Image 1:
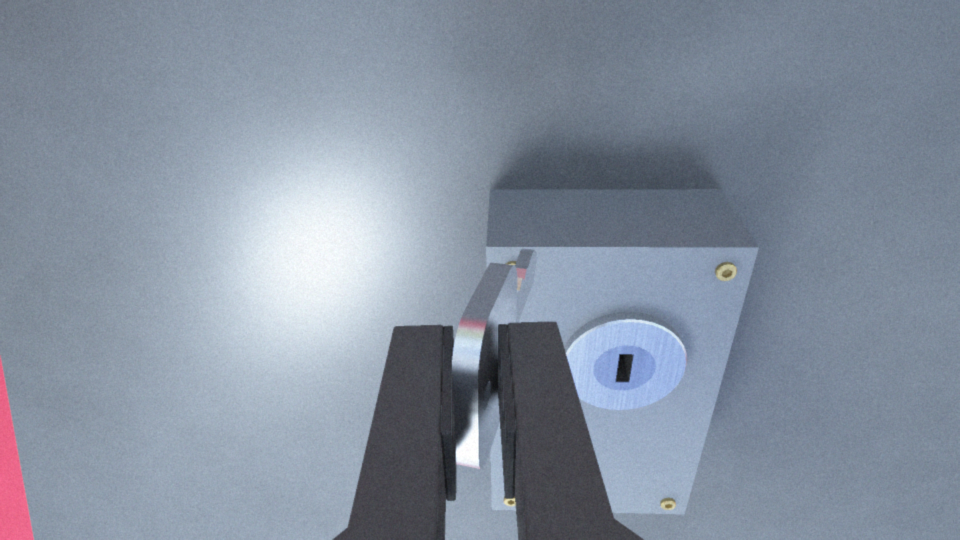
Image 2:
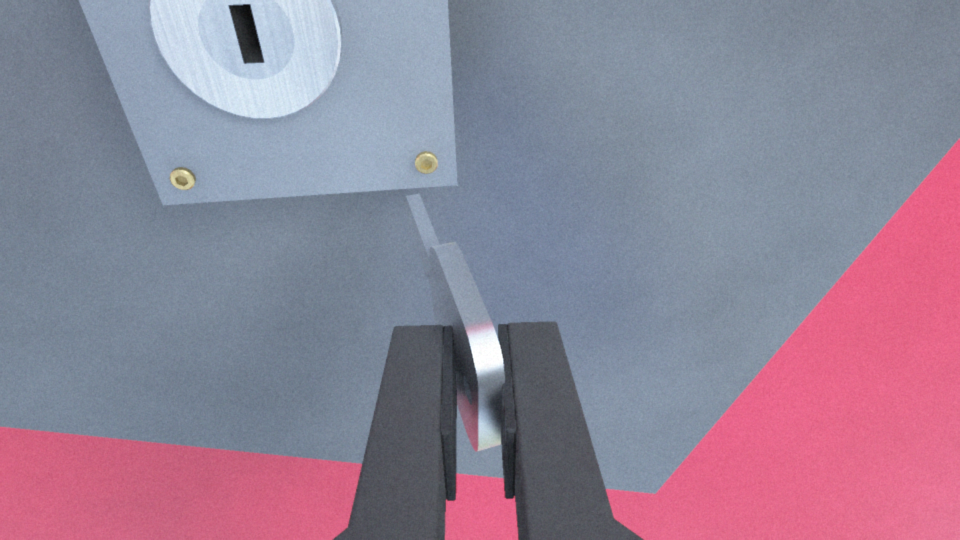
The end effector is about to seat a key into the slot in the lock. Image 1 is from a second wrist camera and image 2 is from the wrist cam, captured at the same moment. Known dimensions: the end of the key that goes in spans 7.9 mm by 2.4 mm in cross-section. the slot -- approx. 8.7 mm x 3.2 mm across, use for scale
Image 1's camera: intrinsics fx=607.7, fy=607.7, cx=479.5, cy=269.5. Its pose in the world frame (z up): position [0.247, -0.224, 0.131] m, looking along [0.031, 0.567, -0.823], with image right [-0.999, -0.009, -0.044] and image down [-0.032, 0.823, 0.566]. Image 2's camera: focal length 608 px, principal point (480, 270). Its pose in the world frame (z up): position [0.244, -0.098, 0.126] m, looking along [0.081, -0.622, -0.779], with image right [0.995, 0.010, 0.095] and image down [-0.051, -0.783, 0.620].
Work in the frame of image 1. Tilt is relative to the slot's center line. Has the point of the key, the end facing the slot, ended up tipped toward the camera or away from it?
Away from it
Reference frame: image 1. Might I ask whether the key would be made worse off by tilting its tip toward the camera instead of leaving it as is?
No
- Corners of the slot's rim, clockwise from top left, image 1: (619, 353), (633, 354), (629, 382), (615, 382)
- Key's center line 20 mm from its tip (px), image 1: (509, 309)
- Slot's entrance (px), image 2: (247, 34)
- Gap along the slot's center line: 1.4 mm
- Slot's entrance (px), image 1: (624, 368)
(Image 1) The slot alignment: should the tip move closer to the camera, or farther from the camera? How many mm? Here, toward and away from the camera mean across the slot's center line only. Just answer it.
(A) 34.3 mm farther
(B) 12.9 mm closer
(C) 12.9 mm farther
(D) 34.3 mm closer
A
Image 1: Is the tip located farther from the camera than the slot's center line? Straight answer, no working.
No
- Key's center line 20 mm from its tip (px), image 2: (438, 276)
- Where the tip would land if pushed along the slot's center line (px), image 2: (410, 198)
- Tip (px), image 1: (530, 257)
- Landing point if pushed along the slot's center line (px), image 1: (530, 253)
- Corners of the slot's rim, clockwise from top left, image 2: (228, 4), (250, 3), (264, 62), (243, 63)
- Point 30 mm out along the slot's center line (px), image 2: (193, 118)
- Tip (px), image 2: (410, 202)
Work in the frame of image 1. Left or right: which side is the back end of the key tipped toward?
Left
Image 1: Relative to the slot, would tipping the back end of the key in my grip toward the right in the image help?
Yes
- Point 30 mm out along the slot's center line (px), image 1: (648, 481)
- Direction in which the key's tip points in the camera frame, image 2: [-0.30, -0.67, 0.68]
